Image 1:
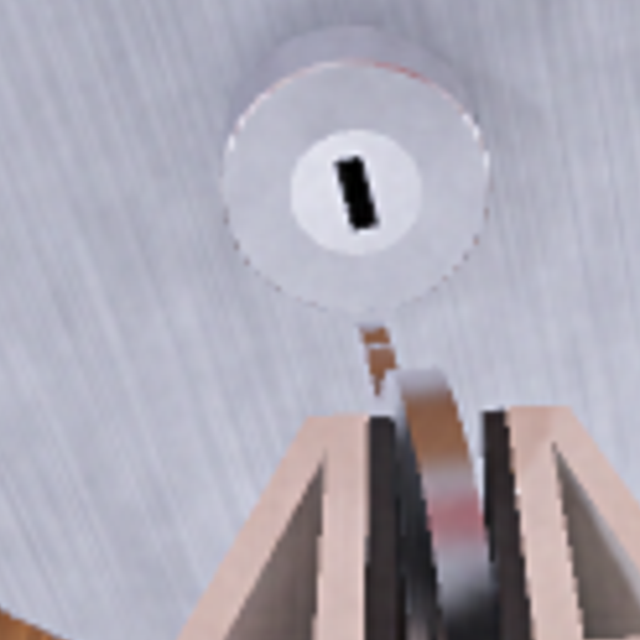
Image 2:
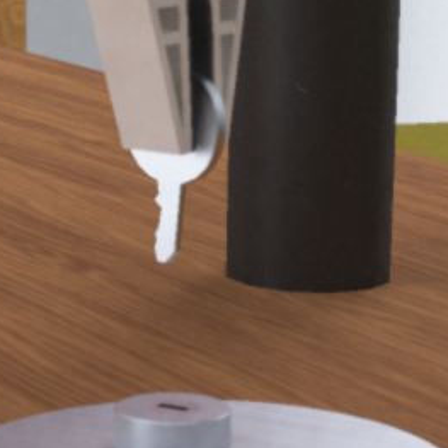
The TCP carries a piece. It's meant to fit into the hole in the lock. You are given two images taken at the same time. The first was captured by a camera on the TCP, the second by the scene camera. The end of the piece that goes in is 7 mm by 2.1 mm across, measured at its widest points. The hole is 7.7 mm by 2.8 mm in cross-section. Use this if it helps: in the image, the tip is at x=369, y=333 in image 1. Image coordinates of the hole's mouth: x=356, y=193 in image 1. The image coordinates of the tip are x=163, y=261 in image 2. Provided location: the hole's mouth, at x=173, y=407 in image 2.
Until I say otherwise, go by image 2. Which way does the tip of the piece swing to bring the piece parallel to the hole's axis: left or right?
right
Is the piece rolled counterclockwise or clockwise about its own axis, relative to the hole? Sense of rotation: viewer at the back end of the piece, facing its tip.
clockwise
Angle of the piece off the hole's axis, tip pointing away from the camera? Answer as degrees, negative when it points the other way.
-2.5
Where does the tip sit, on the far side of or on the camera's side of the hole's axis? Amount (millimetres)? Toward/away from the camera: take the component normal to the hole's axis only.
far side, 1.4 mm
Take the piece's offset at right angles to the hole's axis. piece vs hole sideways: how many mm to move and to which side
2.5 mm, right
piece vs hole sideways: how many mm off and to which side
2.5 mm, left
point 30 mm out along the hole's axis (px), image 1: x=375, y=340
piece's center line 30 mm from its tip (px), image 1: x=435, y=560
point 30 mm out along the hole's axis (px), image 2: x=174, y=280
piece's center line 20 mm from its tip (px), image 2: x=171, y=173
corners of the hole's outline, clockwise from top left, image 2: x=155, y=406, x=161, y=403, x=190, y=408, x=184, y=411
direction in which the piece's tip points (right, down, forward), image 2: [-0.13, 0.97, 0.21]
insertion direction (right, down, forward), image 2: [-0.06, 0.96, 0.27]
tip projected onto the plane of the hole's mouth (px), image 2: x=161, y=405
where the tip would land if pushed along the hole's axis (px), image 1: x=349, y=166
